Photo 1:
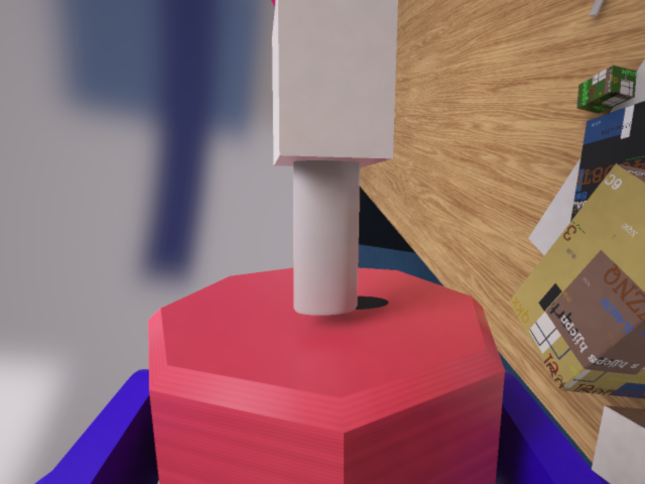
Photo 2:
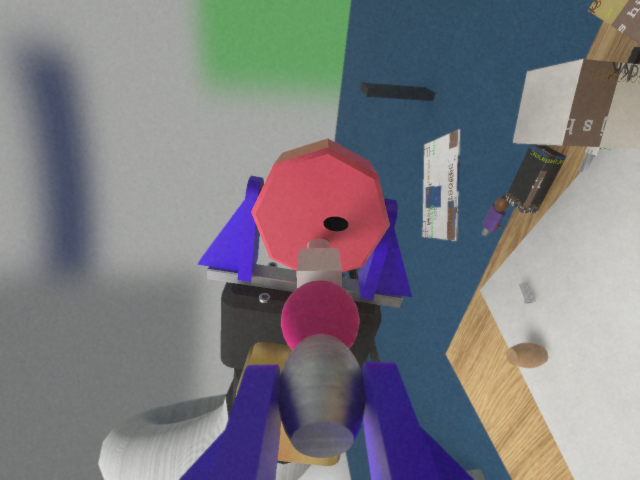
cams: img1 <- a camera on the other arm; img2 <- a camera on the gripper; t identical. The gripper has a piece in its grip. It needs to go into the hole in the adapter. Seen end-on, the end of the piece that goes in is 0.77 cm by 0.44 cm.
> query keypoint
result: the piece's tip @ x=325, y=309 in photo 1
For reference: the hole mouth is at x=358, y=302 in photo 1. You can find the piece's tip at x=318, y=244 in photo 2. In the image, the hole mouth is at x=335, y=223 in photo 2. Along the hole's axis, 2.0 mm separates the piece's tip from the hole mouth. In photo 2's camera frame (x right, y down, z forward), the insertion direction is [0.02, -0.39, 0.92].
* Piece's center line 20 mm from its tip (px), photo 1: x=327, y=137
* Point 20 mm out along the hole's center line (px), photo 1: x=358, y=158
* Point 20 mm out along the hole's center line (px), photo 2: x=337, y=248
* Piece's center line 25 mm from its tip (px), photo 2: x=319, y=276
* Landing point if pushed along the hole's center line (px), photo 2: x=318, y=241
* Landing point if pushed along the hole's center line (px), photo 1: x=325, y=324
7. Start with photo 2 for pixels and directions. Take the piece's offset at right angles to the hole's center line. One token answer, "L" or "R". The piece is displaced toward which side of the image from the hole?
L
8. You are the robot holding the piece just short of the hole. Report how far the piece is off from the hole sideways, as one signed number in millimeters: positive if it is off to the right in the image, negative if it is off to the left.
-6 mm
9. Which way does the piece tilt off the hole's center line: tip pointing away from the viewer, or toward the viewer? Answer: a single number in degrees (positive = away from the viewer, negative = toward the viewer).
2
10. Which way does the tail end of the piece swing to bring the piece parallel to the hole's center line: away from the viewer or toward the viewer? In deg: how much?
2 degrees away
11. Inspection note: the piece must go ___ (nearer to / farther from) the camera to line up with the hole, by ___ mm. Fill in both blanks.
Nearer to, 7 mm
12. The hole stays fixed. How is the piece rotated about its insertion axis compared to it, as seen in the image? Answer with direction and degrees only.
counterclockwise 7 degrees
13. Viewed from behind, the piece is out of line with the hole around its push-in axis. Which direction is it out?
Counterclockwise
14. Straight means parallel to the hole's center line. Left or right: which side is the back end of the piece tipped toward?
Right
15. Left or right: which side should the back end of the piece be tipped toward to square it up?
Left
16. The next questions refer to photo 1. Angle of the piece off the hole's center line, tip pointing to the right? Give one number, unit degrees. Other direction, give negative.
-1
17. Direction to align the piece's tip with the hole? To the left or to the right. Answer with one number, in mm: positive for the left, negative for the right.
-4
